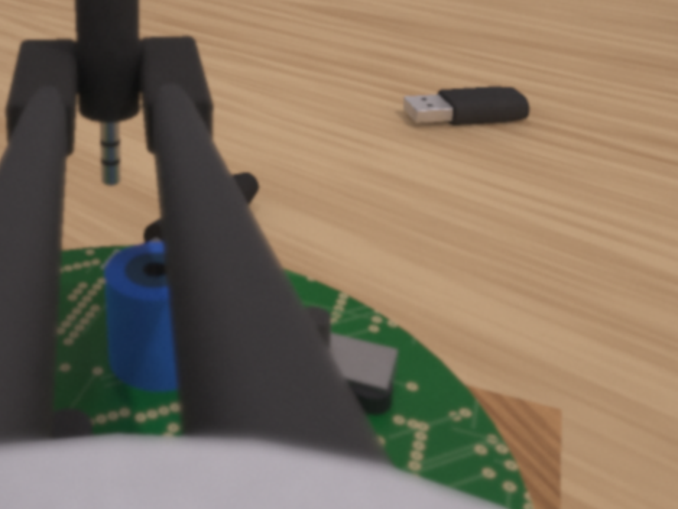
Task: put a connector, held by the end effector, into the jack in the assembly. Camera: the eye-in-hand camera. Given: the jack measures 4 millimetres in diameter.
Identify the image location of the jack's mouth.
(155, 269)
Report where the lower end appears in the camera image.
(111, 182)
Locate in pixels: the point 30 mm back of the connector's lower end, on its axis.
(107, 19)
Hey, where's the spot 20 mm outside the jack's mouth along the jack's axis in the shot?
(151, 145)
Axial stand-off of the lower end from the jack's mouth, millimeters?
1.6 mm
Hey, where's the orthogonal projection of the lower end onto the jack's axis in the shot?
(155, 260)
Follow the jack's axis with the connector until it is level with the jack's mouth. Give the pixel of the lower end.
(111, 191)
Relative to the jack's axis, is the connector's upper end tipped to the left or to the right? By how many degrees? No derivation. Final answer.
Right, 1.3 degrees
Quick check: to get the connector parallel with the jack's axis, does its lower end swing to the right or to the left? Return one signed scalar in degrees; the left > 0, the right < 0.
-1.3
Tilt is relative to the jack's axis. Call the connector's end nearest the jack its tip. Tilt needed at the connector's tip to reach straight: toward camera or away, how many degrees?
Toward, 2.4°
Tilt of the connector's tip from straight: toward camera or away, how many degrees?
Away, 2.4°
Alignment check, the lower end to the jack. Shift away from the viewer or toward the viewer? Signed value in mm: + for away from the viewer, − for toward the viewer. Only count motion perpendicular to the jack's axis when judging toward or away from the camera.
-24.2
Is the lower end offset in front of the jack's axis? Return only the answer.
No
